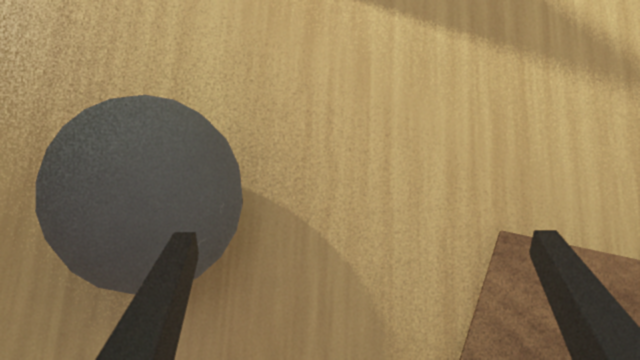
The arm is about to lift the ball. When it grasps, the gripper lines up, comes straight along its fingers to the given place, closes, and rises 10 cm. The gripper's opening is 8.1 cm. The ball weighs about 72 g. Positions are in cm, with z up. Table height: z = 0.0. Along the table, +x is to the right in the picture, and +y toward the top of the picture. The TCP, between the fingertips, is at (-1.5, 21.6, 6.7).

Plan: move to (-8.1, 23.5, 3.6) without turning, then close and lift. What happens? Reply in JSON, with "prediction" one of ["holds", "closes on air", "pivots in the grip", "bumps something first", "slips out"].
{"prediction": "holds"}

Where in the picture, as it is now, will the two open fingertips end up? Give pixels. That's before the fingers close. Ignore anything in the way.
(2, 203) and (271, 202)
